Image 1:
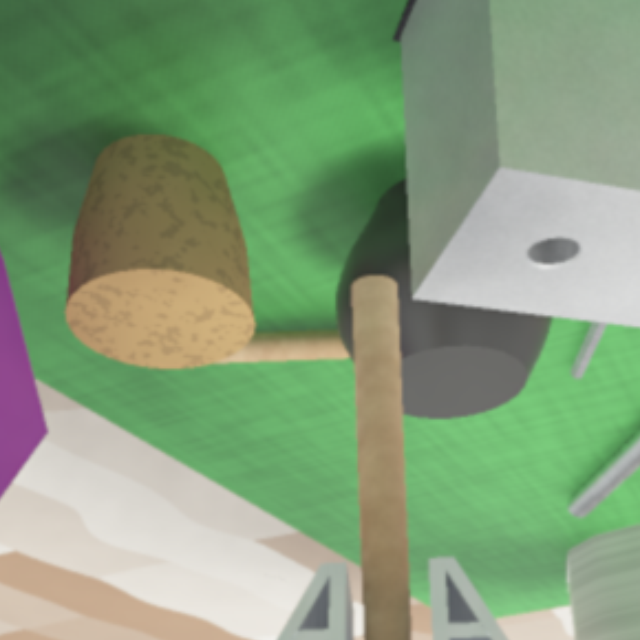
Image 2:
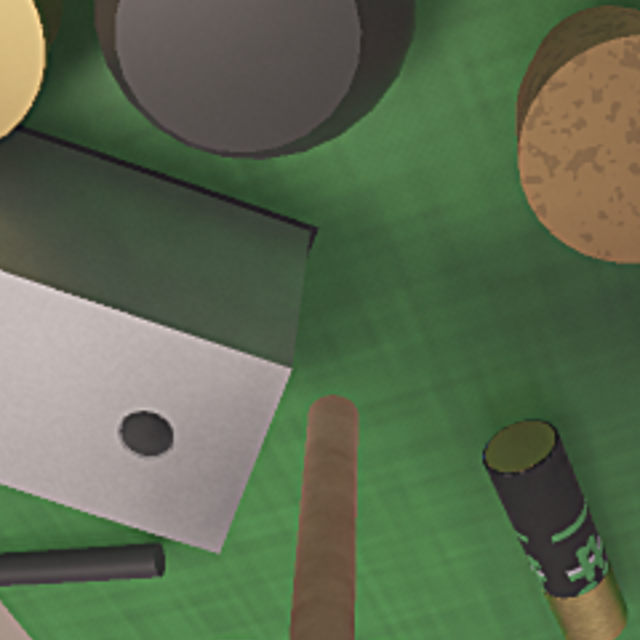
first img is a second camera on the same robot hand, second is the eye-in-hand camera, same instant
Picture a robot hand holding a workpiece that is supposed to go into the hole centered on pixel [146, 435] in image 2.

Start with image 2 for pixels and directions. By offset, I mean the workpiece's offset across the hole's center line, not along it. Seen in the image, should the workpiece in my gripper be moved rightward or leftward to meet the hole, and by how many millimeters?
Leftward, 23.3 mm

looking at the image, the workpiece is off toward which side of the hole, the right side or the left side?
the right side

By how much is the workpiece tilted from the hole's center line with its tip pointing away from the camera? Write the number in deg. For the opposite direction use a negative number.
0

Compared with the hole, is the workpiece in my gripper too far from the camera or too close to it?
It's too close to the camera.

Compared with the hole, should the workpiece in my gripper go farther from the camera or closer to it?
It should go farther from the camera.

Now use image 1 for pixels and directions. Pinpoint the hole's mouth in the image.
[553, 253]

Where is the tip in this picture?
[374, 287]

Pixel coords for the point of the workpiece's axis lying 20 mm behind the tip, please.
[379, 421]

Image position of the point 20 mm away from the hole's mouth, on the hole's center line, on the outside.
[563, 391]

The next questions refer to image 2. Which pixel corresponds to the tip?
[333, 416]

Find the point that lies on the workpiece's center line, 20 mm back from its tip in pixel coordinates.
[328, 514]

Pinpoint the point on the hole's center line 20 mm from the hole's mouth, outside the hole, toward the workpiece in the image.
[117, 531]

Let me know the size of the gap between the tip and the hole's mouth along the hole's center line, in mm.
1.2

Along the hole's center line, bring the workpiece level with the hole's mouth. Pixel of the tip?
[333, 411]

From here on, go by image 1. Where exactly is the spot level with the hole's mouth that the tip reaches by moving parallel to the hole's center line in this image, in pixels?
[374, 279]

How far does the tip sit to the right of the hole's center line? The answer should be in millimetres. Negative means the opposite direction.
-24.9
